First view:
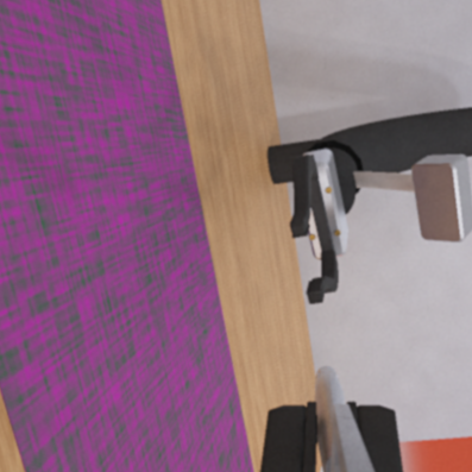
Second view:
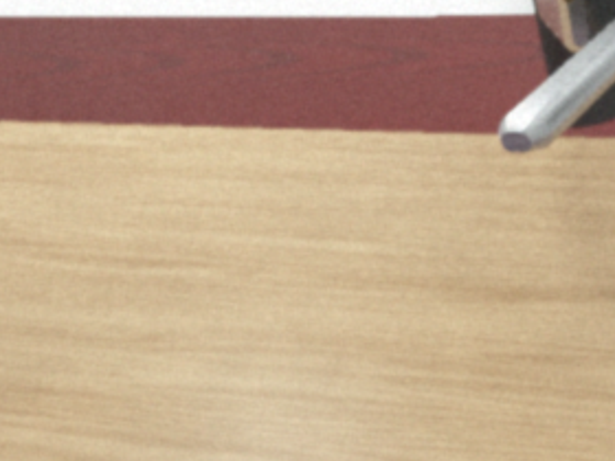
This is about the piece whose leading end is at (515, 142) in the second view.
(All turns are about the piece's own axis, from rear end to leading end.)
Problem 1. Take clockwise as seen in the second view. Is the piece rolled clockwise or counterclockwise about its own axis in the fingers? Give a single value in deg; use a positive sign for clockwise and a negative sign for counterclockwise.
-3

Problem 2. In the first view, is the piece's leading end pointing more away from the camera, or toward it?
away

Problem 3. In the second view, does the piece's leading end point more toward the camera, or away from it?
toward

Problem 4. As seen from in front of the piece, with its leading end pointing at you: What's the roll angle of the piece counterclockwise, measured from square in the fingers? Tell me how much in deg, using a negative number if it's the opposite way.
3

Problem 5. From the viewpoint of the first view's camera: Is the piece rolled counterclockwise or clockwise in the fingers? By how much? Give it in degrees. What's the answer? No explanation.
3° clockwise
